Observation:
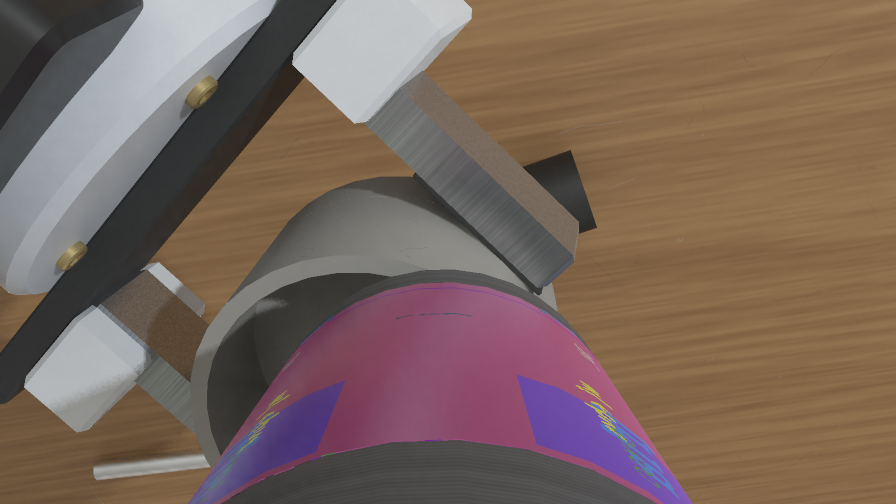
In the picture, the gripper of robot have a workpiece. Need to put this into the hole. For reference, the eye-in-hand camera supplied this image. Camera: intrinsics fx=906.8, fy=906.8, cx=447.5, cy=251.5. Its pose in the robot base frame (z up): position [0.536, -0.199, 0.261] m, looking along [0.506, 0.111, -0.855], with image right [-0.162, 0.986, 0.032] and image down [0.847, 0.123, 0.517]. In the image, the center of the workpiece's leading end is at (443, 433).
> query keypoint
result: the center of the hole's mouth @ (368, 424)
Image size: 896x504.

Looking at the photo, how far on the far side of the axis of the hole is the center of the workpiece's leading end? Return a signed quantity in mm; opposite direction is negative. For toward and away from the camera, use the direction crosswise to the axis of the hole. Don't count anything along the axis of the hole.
-6.5

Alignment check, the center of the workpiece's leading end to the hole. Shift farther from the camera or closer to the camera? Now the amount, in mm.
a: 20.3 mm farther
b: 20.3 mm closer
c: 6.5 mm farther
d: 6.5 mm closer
c

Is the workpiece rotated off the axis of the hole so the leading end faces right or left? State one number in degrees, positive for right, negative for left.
-3

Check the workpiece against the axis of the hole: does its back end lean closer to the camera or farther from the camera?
Closer

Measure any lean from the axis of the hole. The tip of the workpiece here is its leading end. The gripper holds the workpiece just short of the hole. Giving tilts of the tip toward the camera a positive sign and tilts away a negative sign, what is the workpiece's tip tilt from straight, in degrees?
-17°

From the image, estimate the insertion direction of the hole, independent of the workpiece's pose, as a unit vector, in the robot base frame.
[0.10, 0.17, -0.98]

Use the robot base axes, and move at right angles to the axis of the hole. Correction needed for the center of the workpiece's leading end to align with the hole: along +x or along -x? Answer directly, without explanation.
+x

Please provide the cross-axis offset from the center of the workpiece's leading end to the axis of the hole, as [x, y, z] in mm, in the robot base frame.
[5.7, -10.4, -1.2]

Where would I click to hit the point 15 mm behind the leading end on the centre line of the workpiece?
(442, 476)

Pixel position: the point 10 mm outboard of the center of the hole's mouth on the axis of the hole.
(353, 468)

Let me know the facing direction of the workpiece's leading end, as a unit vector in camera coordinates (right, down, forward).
[0.00, -0.13, 0.99]

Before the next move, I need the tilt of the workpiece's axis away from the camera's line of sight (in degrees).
19

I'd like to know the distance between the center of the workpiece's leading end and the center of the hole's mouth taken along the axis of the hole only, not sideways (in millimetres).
6.3

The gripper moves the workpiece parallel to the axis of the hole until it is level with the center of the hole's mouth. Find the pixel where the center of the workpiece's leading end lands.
(448, 407)

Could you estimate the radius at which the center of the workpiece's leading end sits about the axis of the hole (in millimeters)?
11.9
